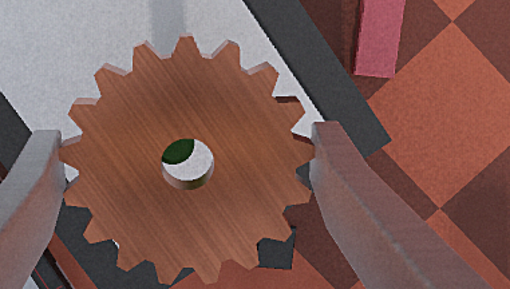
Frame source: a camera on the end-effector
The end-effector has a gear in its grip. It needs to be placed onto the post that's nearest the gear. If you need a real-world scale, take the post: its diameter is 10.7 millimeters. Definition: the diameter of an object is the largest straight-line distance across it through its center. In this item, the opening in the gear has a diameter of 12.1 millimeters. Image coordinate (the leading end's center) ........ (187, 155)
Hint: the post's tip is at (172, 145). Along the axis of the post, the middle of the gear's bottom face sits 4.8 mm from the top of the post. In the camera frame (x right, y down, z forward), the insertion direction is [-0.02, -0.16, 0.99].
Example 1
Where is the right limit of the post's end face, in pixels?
(187, 145)

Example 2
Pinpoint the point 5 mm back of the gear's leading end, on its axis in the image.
(187, 161)

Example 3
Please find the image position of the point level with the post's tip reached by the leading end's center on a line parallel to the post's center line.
(186, 150)

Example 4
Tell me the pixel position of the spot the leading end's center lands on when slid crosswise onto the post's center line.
(172, 150)

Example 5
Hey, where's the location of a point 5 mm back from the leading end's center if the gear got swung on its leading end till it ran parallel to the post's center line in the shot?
(187, 161)

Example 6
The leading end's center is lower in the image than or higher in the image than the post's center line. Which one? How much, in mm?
1.2 mm lower

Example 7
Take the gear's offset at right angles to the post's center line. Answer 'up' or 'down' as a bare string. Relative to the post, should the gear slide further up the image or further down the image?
up

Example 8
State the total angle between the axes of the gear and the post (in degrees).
0
